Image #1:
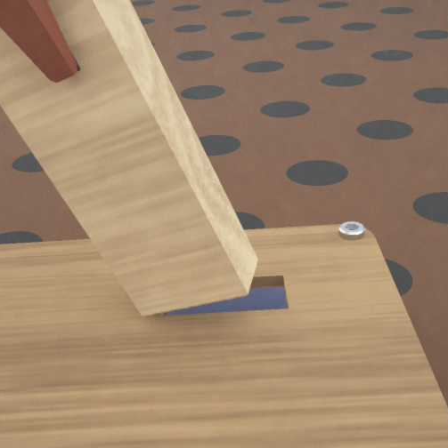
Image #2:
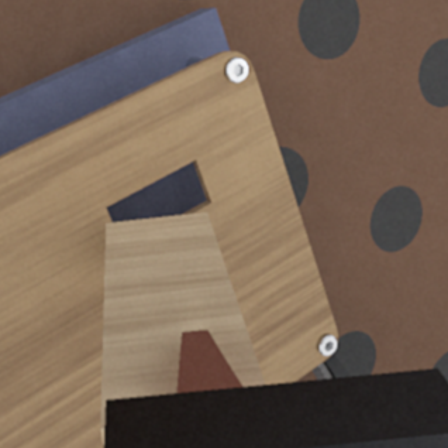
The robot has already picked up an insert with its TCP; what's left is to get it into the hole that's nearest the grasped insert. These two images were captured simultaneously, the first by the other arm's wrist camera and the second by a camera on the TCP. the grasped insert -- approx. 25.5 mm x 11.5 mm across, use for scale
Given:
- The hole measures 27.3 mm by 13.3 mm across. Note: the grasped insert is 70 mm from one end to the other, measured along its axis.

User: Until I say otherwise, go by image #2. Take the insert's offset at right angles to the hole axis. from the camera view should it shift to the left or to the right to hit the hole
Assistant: to the right
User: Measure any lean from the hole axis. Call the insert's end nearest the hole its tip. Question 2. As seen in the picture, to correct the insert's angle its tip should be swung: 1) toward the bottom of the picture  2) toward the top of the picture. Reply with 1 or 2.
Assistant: 1
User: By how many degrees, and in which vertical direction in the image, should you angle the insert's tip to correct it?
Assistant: 8° down
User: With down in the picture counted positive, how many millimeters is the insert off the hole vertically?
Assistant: 7 mm
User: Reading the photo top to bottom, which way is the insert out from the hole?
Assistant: Toward the bottom
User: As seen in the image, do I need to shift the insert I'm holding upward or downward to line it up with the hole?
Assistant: upward
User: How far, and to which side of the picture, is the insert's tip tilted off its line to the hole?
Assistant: 19° to the right
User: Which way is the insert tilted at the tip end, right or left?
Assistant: Right
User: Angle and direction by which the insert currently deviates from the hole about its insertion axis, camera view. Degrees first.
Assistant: 15° clockwise
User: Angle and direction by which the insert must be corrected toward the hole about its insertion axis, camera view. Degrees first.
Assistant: 15° counterclockwise
